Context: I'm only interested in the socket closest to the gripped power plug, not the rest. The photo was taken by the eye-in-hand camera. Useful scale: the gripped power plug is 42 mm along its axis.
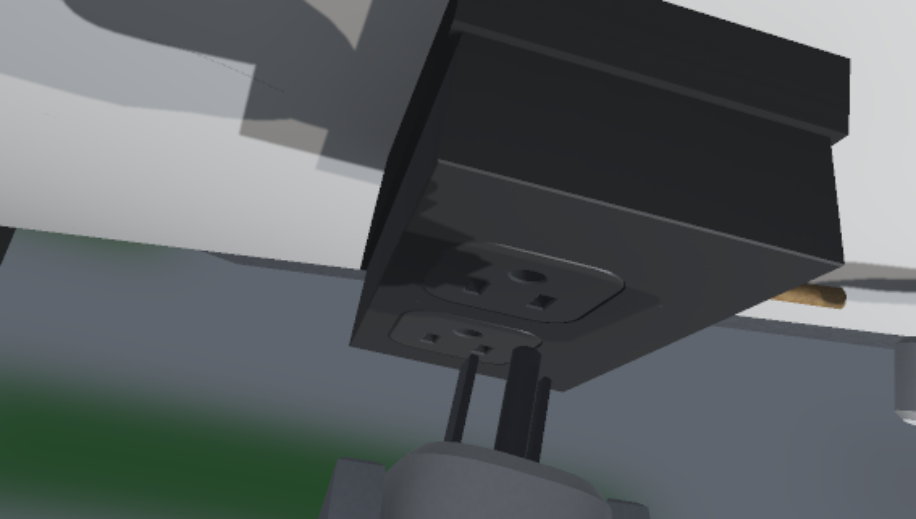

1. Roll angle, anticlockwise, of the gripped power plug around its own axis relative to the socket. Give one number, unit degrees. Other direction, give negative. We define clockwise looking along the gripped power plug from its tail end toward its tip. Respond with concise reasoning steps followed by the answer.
Across its tip, its midline runs from (474, 348) to (556, 374)
Matched to the socket, that would run from (474, 348) to (556, 374)
So it's rolled about 0°
Answer: 0
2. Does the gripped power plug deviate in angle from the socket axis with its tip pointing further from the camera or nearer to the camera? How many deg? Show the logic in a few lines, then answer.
If it were straight, the gripped power plug would be seen about 76° from end-on
It's seen about 70° from end-on
Its tail end leans 76 - 70 = 6° nearer to the camera, so its tip points further from the camera
Answer: Further, 6°
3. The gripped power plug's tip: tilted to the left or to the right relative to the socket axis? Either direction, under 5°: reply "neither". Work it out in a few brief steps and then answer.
Tip at (515, 361)
20 mm back along its center line: (491, 493)
If it were straight, that would be at (499, 497)
The difference has a component of 8.1 px to the left
At about 6.85 px/mm, that's 8.1 / 6.85 = 1.2 mm
Its tail end leans asin(1.2 / 20) = 3° that way, so its tip points to the right
Answer: neither
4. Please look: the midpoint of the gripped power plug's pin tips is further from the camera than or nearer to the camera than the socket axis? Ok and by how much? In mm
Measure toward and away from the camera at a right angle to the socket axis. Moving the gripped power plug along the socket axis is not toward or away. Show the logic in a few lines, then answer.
Tip at (515, 361), socket at (517, 287)
Gap along the axis ≈ 14.2 mm
Pushed straight in, it lands at (525, 278)
Its miss has a component of 9.6 px nearer to the camera
Scale that way ≈ 1.96 px/mm
Offset = 9.6 / 1.96 = 4.9 mm
Answer: Nearer, 4.9 mm
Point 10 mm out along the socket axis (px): (510, 343)
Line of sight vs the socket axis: 71°
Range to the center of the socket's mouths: 13.0 cm
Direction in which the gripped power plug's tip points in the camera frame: [0.20, -0.78, 0.59]
